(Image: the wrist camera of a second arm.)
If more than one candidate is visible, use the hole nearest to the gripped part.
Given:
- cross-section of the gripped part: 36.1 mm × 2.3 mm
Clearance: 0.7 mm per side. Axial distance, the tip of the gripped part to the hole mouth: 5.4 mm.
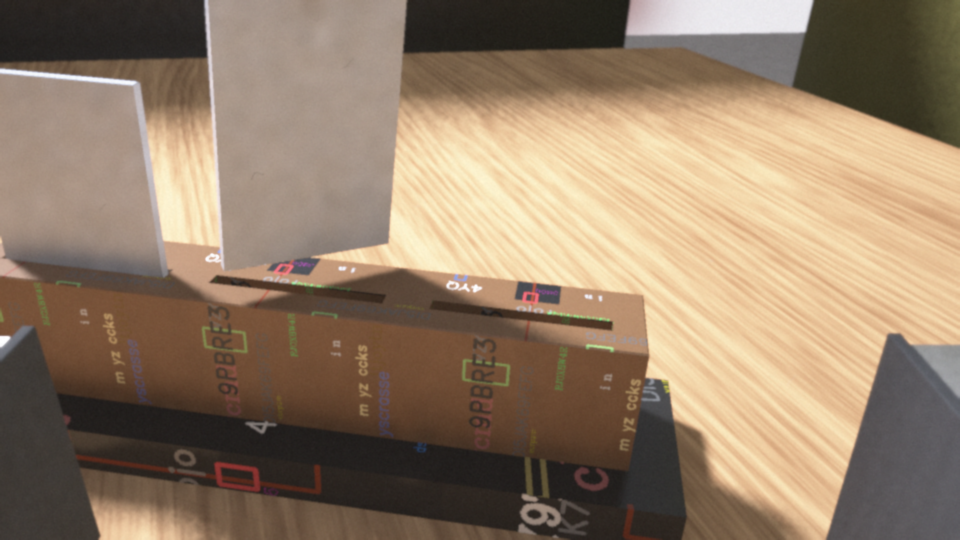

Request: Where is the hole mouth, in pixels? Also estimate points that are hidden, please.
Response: (297, 288)
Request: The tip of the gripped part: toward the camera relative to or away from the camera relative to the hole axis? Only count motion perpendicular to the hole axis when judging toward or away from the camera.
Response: away
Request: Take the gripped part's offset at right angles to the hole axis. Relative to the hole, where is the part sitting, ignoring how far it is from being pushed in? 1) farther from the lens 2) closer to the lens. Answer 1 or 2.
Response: 1
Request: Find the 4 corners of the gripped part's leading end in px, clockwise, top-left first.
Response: (221, 266), (384, 239), (388, 244), (224, 272)
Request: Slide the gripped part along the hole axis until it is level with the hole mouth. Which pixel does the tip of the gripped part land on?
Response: (310, 277)
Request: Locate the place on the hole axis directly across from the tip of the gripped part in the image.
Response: (295, 266)
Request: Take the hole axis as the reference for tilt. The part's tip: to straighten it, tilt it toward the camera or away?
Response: Toward, by 5°.
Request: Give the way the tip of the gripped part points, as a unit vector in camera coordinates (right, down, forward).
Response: [-0.12, 0.84, 0.52]
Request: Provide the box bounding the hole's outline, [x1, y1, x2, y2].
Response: [208, 274, 386, 303]
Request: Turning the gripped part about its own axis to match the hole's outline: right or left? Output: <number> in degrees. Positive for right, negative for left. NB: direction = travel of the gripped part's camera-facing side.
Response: -38
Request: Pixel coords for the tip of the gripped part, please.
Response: (309, 254)
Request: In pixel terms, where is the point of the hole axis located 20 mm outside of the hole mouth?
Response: (291, 200)
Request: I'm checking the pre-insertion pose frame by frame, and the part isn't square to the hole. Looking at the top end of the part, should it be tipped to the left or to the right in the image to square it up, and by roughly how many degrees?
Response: To the left, about 3°
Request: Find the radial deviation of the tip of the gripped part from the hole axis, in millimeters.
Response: 5.6
